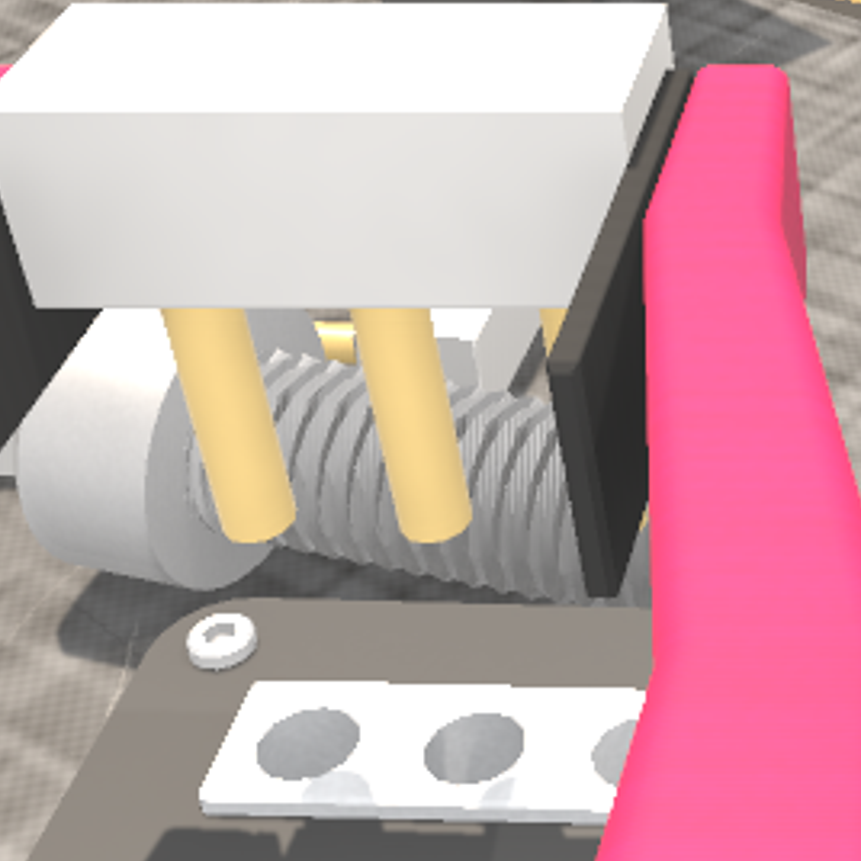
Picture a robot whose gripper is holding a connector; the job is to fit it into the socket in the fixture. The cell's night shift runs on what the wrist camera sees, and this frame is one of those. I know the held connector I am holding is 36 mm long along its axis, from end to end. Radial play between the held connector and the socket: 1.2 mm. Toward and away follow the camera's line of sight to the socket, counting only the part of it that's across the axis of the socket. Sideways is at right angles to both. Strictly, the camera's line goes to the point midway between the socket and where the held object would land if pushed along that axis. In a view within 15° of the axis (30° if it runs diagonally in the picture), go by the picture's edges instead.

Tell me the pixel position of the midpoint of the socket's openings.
[473, 740]
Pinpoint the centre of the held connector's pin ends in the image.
[436, 519]
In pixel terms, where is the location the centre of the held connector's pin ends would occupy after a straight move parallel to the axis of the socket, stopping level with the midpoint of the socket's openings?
[471, 731]
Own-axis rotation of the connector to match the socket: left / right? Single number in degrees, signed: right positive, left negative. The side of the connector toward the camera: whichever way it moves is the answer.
0
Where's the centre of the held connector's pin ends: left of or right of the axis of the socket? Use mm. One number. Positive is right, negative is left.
0.0
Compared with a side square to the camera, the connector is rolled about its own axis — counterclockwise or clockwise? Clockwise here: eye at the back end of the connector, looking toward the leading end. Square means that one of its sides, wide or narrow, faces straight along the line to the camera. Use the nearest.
clockwise
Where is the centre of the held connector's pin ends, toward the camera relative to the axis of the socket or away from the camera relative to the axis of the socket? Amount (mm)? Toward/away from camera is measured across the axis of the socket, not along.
1.0 mm away
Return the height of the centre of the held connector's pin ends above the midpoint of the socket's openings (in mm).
19.7
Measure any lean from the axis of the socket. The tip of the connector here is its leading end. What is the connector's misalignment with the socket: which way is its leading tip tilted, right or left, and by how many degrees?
Right, 2 degrees
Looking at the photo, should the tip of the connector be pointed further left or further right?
It should be pointed further left.
